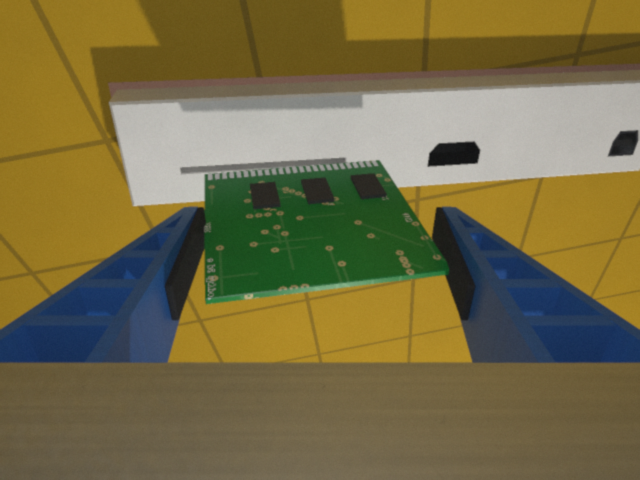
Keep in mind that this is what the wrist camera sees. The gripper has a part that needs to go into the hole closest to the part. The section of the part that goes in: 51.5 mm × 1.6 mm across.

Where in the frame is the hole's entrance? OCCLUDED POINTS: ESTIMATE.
x=265, y=165
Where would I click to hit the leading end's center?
x=294, y=168
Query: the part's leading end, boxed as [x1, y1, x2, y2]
[206, 159, 377, 178]
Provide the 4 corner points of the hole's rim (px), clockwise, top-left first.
x=180, y=167, x=345, y=157, x=344, y=163, x=181, y=173
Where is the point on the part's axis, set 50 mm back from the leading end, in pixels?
x=329, y=275
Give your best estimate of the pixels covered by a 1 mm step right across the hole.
3.2
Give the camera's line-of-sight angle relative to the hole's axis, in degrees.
24.1 degrees
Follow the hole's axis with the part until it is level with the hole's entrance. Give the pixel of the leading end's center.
x=290, y=153
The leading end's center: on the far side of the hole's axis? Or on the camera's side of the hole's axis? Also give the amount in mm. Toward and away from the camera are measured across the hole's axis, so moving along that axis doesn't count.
Camera's side, 2 mm
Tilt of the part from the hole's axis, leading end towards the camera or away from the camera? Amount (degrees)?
Towards, 2.7 degrees
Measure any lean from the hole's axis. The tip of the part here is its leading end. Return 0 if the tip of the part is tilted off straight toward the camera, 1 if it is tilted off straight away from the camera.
0
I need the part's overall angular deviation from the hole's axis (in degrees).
2.9 degrees
